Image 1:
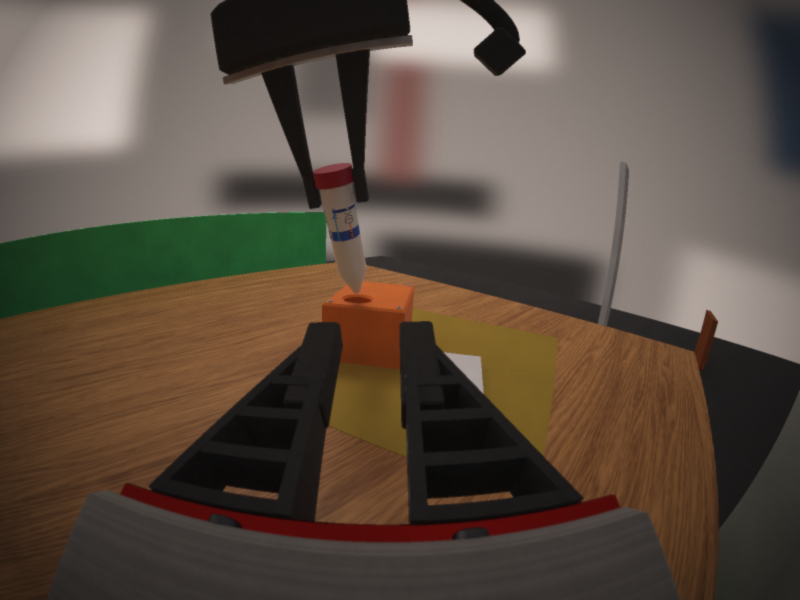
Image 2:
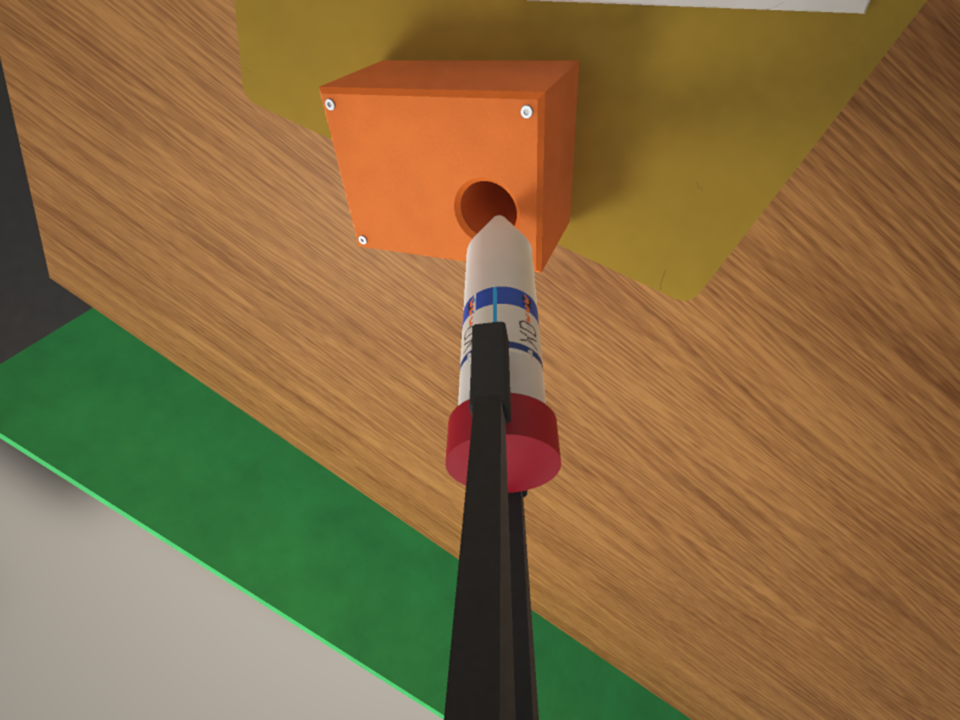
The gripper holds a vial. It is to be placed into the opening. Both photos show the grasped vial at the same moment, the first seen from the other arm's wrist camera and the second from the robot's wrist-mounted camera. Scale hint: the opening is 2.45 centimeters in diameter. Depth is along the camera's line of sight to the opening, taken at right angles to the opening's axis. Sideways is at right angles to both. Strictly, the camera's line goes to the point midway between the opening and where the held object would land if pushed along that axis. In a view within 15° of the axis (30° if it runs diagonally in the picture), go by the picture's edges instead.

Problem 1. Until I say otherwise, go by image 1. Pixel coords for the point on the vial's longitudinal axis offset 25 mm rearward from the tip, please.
(351, 265)

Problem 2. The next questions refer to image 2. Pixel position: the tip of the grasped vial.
(498, 222)

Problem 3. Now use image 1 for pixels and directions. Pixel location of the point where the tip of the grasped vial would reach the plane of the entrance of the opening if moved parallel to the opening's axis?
(356, 301)

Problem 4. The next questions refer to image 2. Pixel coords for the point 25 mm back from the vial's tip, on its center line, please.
(499, 262)

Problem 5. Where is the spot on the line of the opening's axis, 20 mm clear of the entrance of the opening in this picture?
(467, 235)

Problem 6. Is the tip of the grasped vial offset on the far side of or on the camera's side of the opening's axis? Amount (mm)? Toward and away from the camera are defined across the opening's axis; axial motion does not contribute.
6.1 mm to the camera's side

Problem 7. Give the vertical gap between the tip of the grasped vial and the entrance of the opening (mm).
8.5

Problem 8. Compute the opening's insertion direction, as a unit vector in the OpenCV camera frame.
[0.37, -0.63, 0.69]

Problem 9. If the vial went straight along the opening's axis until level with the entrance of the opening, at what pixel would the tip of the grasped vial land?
(506, 212)

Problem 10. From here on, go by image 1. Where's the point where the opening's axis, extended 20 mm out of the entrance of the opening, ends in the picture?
(358, 276)

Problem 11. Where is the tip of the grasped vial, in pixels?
(356, 291)

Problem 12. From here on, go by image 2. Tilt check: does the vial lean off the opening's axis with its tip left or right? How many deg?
20 degrees left

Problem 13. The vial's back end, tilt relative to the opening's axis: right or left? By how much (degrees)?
20 degrees right

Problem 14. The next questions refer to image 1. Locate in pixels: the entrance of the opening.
(357, 298)

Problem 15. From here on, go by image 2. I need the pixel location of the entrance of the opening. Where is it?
(486, 213)

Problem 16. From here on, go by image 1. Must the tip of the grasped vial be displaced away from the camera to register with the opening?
Yes
